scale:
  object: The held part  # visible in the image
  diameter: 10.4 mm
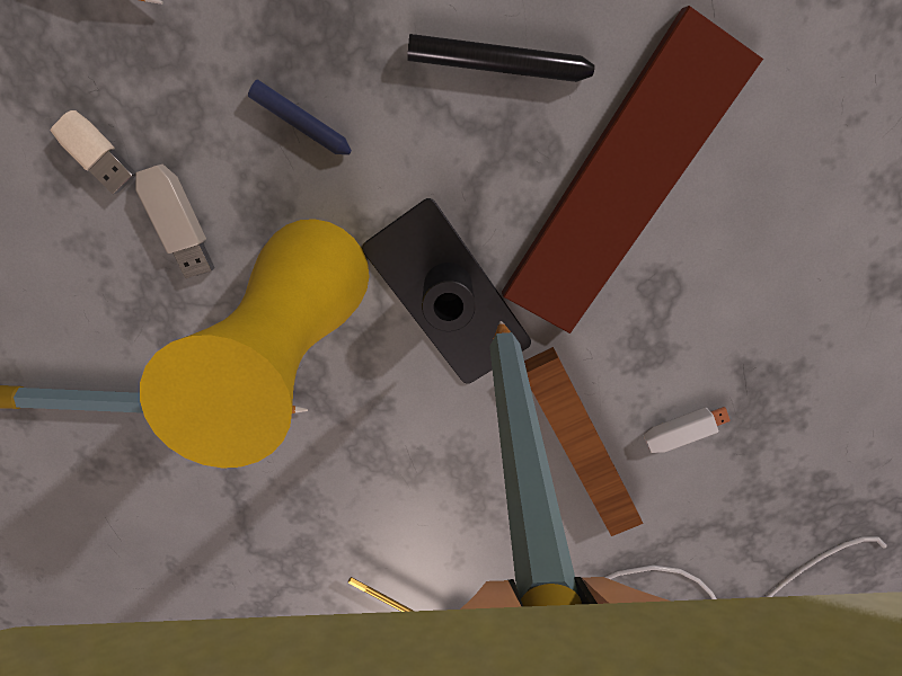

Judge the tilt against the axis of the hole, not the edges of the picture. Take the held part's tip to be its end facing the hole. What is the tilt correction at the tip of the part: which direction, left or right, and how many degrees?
Left, 2°

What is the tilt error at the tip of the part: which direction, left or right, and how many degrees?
Right, 2°

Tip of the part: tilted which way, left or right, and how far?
2° to the right

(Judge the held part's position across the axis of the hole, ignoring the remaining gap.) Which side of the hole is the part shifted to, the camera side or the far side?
The far side, 6.9 mm.

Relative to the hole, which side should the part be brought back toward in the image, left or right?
Left
